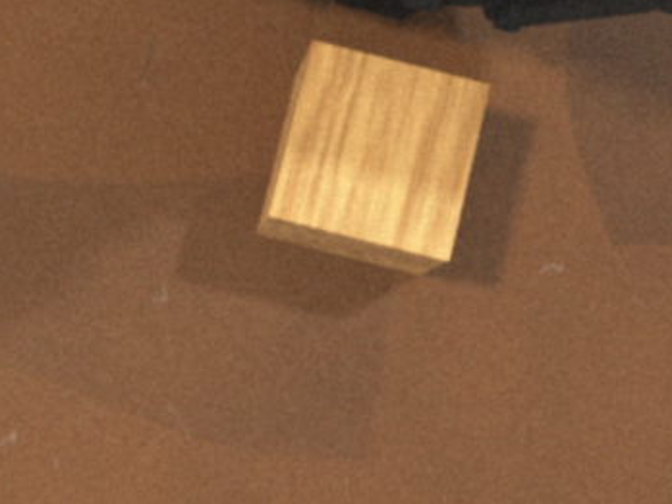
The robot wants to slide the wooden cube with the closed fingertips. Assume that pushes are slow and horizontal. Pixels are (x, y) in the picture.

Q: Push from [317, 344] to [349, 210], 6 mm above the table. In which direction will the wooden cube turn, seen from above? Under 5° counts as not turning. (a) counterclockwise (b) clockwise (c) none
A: c
